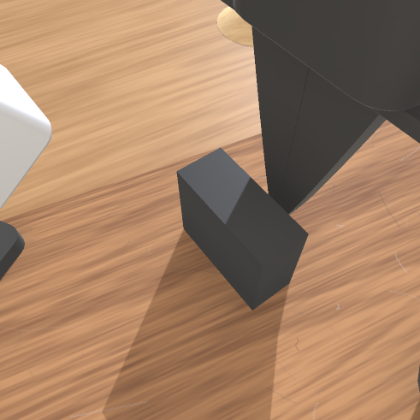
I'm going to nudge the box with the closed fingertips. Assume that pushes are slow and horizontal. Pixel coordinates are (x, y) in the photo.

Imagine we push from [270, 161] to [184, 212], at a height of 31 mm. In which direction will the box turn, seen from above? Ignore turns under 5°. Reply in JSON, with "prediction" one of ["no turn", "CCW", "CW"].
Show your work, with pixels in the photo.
In the photo, it goes mostly left.
The center of mass is at [236, 231]. Projected to the push's height, it's at [237, 223].
The push's line passes above the center of mass.
Pushing left, above the center of mass, turns it counterclockwise.
Answer: {"prediction": "CCW"}
